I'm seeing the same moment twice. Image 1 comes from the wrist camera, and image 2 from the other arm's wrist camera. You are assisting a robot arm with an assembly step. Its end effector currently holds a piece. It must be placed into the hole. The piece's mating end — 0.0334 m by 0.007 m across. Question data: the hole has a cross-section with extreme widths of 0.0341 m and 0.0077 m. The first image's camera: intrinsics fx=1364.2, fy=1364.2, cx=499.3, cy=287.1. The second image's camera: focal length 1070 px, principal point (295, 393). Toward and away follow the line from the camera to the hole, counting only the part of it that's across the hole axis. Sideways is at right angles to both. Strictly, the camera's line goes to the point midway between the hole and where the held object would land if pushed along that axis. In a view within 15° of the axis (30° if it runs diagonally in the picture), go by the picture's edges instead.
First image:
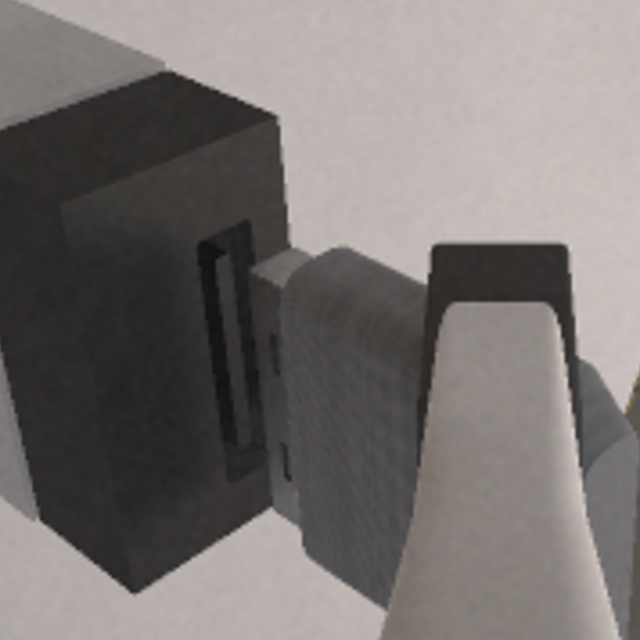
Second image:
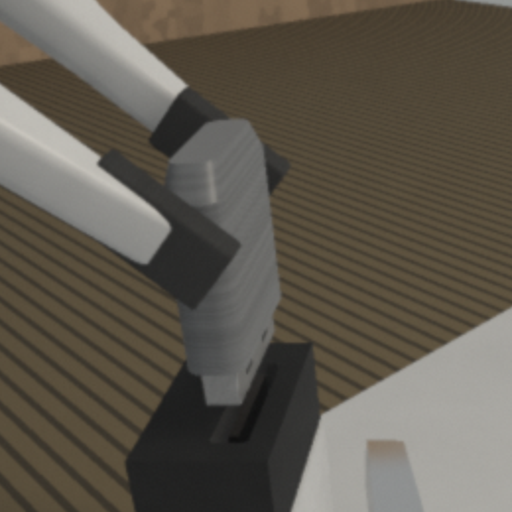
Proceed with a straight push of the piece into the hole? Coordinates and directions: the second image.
Yes. It's lined up and straight, so guide it straight in.
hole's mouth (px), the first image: (239, 357)
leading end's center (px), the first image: (283, 383)
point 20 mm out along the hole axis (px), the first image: (357, 427)
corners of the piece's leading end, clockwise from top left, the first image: (245, 269), (295, 244), (316, 483), (272, 511)
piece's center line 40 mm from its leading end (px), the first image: (556, 543)
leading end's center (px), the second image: (242, 366)
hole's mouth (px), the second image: (247, 400)
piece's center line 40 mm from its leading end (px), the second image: (215, 172)
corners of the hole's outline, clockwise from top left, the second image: (246, 363), (281, 363), (247, 442), (209, 442)
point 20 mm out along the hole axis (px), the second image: (234, 310)
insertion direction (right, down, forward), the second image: [0.10, 0.88, 0.46]
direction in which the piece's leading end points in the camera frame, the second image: [0.10, 0.88, 0.46]
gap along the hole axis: 8 mm
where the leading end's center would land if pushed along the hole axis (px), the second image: (247, 400)
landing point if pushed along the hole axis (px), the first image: (239, 357)
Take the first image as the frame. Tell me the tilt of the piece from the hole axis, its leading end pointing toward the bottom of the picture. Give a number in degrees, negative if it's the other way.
0
